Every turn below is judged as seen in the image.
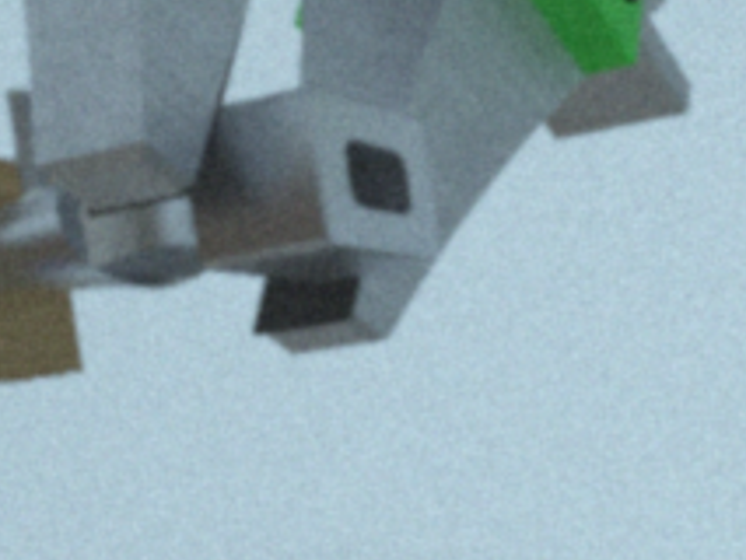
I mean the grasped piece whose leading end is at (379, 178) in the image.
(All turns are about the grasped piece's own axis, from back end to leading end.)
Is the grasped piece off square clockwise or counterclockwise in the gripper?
counterclockwise

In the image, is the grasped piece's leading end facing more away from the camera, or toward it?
toward
